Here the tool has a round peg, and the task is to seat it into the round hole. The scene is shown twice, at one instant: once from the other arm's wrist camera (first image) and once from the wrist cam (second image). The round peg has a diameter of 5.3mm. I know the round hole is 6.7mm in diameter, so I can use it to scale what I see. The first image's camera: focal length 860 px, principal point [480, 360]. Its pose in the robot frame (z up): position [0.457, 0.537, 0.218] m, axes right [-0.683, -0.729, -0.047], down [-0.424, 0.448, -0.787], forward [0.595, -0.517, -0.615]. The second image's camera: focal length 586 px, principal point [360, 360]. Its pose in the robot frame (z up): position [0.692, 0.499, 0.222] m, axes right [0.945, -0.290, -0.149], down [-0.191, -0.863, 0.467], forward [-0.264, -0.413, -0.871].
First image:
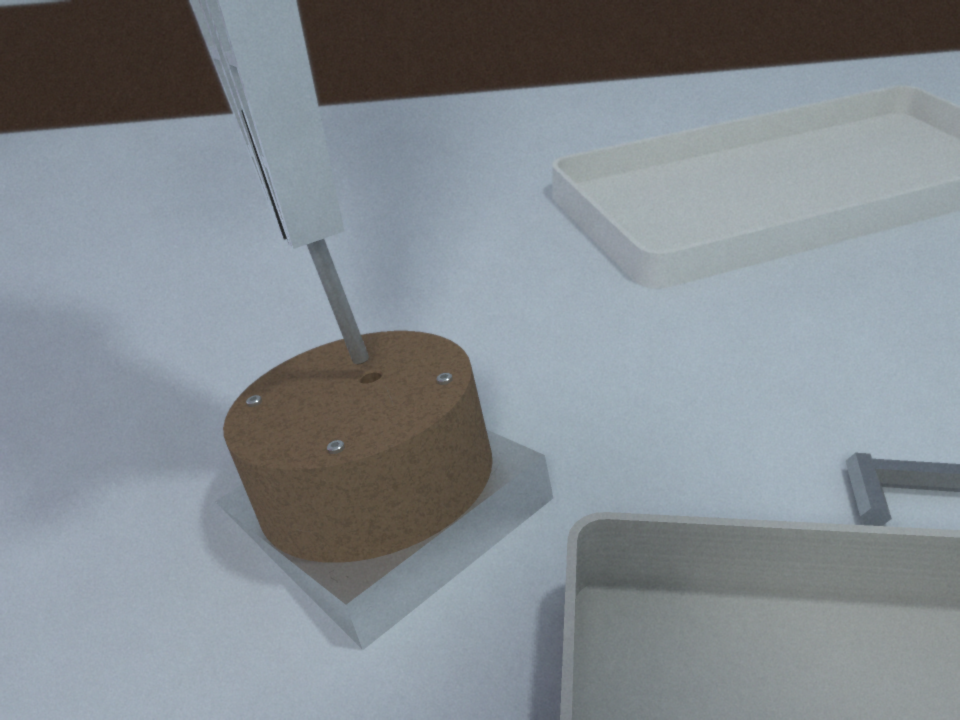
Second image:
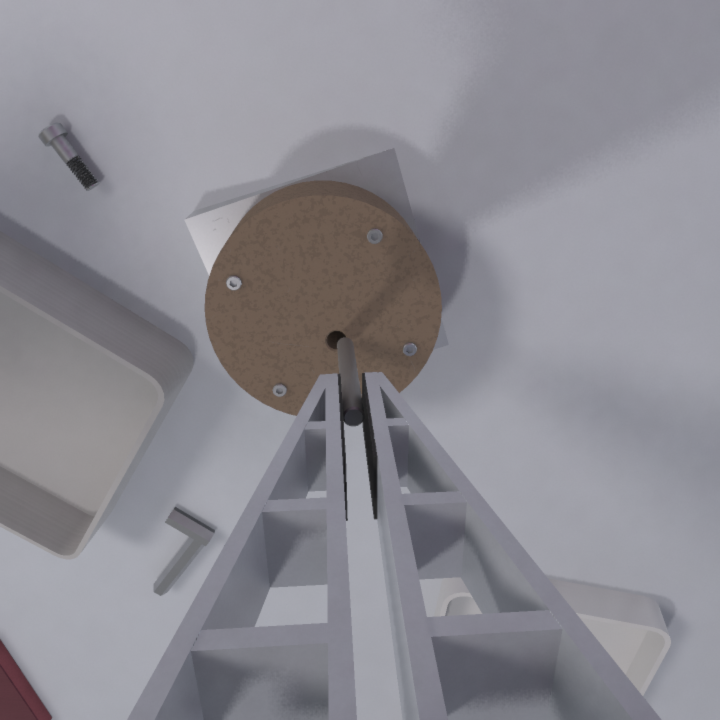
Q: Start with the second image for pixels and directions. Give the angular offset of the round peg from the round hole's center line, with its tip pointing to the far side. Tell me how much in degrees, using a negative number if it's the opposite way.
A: 4

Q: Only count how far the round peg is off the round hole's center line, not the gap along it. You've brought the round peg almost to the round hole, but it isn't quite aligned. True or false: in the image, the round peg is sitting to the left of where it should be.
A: False

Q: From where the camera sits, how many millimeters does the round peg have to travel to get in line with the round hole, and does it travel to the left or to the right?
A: 3 mm, to the left

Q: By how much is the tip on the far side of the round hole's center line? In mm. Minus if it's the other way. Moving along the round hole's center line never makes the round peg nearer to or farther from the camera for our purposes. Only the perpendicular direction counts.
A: -1
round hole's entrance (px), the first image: [370, 376]
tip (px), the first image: [361, 360]
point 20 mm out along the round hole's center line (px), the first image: [353, 319]
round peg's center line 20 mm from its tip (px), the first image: [339, 304]
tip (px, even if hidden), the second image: [345, 344]
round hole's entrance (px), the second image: [336, 340]
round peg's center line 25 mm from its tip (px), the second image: [348, 373]
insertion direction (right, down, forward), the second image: [-0.06, -0.41, 0.91]
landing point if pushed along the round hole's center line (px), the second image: [344, 338]
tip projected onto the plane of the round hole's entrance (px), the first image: [365, 374]

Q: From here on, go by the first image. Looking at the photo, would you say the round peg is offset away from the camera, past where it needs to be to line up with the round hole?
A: Yes

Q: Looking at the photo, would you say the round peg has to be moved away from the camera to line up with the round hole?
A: No
